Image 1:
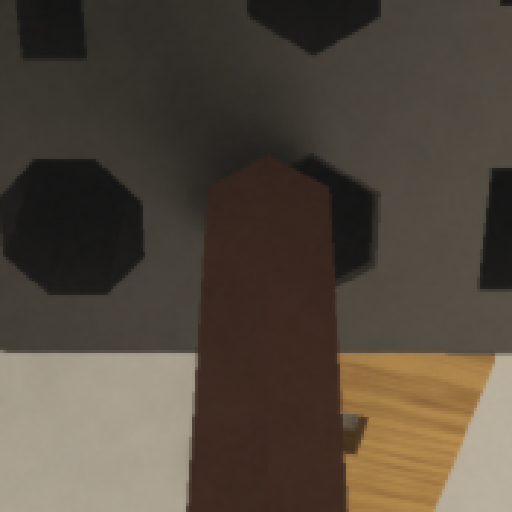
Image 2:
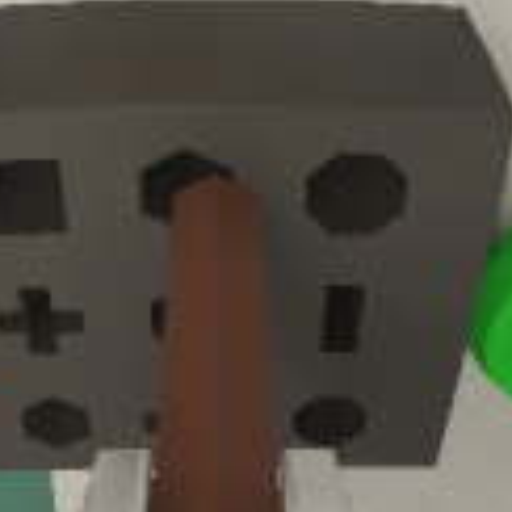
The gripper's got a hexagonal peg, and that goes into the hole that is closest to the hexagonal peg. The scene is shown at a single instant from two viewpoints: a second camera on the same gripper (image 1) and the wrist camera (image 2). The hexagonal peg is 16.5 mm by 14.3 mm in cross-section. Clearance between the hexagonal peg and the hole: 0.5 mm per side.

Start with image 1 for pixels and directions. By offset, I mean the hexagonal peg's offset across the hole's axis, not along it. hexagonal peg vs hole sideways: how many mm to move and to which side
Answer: 5 mm, right
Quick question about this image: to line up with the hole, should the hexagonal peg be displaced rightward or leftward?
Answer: It should be displaced rightward.
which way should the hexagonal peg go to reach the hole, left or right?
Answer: right
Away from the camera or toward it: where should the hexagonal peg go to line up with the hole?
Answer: Away from it
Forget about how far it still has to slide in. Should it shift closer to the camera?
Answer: No
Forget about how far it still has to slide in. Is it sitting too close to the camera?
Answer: Yes
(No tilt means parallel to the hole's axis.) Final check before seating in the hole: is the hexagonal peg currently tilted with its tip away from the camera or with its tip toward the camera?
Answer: It is tilted with its tip 5.9° toward the camera.
